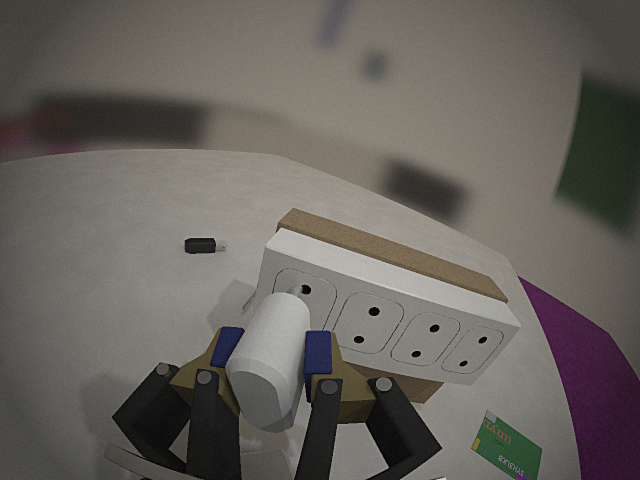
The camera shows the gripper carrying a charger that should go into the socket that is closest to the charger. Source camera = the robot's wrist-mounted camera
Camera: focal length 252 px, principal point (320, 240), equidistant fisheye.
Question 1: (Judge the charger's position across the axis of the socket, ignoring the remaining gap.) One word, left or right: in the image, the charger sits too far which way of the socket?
left

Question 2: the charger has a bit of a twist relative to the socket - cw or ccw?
ccw
